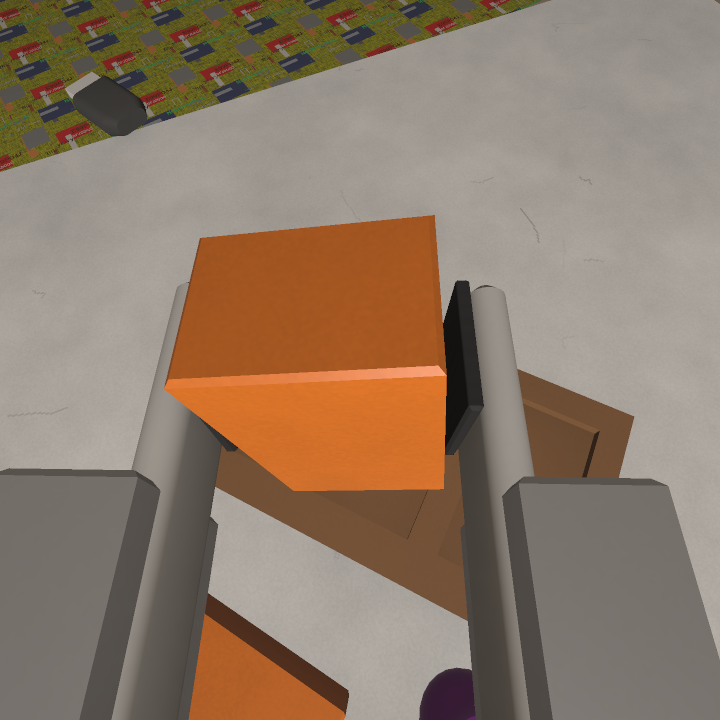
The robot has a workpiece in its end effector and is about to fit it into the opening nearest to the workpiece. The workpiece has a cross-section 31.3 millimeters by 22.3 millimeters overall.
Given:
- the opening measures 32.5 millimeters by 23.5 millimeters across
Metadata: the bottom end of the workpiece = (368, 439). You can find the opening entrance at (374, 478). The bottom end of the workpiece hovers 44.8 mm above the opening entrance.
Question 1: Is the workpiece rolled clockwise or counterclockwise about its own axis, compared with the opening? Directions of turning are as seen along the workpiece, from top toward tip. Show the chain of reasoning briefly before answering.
Across its tip, its midline runs from (302, 441) to (436, 437)
Matched to the opening, that would run from (310, 414) to (431, 466)
So it's rolled about 25° counterclockwise
So: Counterclockwise
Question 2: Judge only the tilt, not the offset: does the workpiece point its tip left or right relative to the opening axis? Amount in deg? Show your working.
Tip at (368, 439)
50 mm back along its center line: (313, 314)
If it were straight, that would be at (365, 333)
The difference has a component of 52.3 px left
At about 8.09 px/mm, that's 52.3 / 8.09 = 6.5 mm
Its top leans asin(6.5 / 50) = 7° that way, so its tip points right
So: Right, 7°
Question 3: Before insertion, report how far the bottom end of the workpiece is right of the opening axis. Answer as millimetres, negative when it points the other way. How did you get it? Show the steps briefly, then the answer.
Tip at (368, 439), opening at (374, 478)
Gap along the axis ≈ 44.8 mm
Pushed straight in, it lands at (369, 477)
Its miss has a component of 4.9 px left
Scale that way ≈ 3.25 px/mm
Offset = 4.9 / 3.25 = 1.5 mm
So: -1.5
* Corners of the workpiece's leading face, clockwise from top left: (306, 398), (434, 393), (439, 486), (298, 488)
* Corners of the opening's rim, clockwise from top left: (344, 422), (437, 466), (407, 539), (309, 489)
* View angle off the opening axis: 10°
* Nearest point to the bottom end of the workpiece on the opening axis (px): (375, 441)
